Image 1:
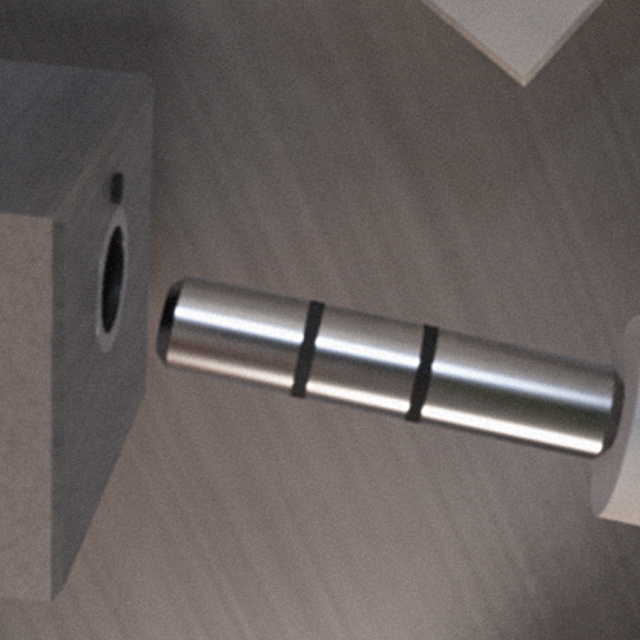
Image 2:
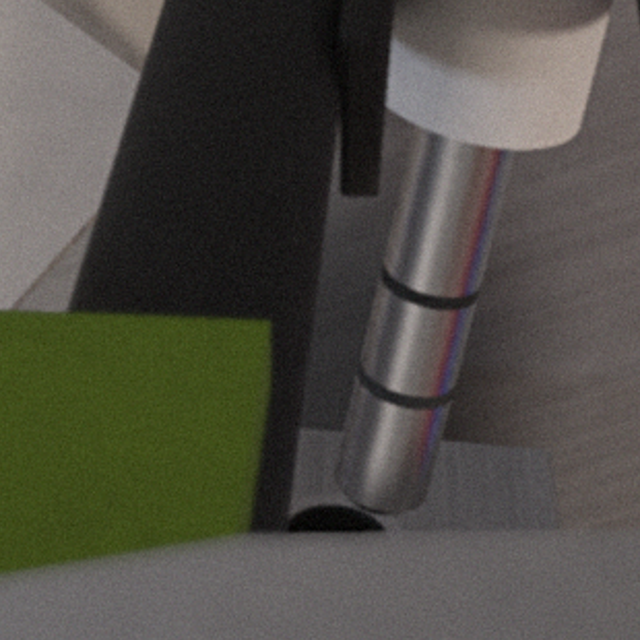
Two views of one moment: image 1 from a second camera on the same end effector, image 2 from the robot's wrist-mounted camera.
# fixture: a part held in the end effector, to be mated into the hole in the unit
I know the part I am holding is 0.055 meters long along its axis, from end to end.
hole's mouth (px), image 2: [336, 535]
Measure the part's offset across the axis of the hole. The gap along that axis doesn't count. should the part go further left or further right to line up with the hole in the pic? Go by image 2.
further left
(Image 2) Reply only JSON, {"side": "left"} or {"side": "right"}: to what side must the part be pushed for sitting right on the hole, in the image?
{"side": "left"}
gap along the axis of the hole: 3 mm
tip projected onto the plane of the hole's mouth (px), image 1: [112, 314]
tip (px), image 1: [163, 319]
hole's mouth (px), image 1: [112, 279]
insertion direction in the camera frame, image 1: [-1.00, -0.09, 0.02]
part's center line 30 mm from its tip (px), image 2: [474, 98]
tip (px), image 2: [377, 495]
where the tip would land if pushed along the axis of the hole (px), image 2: [373, 537]
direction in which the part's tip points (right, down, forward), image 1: [-0.98, -0.21, -0.03]
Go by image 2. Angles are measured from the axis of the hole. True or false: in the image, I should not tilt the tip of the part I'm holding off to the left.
True
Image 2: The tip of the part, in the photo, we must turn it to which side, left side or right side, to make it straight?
right
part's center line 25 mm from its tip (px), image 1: [541, 399]
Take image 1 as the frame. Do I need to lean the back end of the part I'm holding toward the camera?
Yes.
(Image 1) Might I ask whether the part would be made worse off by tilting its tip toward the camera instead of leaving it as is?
Yes
